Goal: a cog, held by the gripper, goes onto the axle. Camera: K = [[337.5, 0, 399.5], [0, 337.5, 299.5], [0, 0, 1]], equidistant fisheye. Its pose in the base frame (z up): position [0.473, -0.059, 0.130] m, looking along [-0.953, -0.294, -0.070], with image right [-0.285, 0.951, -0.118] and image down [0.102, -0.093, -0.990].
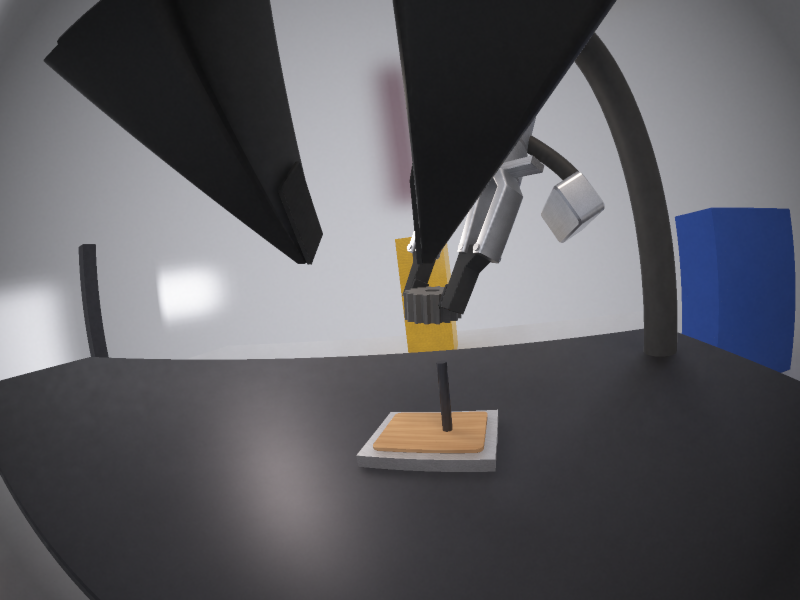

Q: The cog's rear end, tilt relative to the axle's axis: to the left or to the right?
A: Right
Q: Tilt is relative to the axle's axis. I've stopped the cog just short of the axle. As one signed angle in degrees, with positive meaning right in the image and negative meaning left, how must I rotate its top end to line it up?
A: -4.2°
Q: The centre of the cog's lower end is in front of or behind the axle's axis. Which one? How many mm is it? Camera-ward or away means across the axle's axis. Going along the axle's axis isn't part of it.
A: Can't tell exactly from this view: somewhere between 7 mm in front and 5 mm behind. I'd look again from closer, or from another side.
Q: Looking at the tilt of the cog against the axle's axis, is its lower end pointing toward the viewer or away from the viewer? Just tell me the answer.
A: Away
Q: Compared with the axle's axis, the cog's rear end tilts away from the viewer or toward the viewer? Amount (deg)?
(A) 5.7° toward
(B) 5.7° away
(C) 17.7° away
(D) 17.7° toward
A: A
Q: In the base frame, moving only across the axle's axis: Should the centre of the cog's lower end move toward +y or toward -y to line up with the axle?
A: +y
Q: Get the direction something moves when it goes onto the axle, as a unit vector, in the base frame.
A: [0.00, 0.00, -1.00]
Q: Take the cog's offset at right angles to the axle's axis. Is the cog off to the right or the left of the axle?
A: It's off to the left.
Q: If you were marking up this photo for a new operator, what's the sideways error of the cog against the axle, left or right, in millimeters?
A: Left, 2 mm
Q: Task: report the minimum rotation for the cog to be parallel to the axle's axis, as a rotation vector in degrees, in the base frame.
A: [5, -5, 0]
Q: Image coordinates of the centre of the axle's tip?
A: (441, 362)
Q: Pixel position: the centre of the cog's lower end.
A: (433, 317)
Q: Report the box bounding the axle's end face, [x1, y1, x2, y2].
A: [436, 360, 446, 363]
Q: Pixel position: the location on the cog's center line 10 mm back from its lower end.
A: (432, 303)
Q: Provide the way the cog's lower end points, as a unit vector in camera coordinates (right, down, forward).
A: [0.05, 0.98, 0.18]
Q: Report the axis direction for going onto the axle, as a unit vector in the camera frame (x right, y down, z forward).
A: [0.12, 0.99, 0.07]
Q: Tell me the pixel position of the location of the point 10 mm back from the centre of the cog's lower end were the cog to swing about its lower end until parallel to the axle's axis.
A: (431, 303)
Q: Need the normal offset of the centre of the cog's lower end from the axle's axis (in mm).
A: 3
